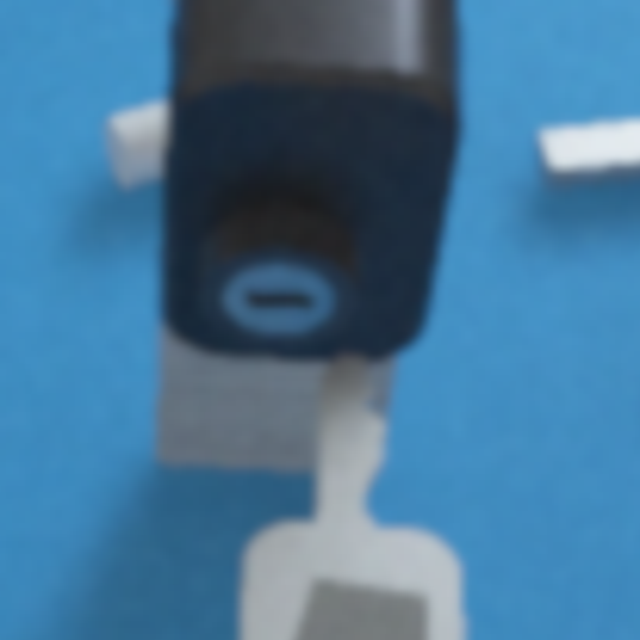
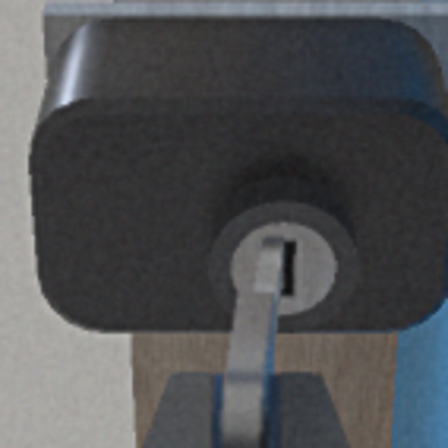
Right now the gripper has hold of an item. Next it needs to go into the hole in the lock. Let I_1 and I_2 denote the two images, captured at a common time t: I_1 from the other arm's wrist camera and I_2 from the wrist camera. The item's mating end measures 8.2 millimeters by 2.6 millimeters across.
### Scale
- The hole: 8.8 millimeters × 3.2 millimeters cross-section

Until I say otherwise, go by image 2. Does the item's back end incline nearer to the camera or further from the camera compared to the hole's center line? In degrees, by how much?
Further, 0.1 deg
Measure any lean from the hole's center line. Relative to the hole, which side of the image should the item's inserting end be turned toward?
Left
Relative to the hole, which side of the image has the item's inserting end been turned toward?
Right
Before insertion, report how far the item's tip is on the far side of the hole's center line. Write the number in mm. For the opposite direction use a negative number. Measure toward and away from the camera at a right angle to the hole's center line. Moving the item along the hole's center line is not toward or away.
-10
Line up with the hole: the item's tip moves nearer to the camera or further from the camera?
Further
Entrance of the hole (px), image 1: [278, 299]
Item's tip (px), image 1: [352, 362]
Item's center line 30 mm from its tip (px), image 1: [351, 550]
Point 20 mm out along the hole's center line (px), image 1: [274, 423]
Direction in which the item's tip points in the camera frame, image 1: [0.05, -0.75, 0.66]
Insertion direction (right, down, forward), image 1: [0.05, -0.80, 0.60]
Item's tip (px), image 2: [273, 245]
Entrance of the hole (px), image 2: [283, 269]
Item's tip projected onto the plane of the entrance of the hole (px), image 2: [272, 206]
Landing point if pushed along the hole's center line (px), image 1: [353, 296]
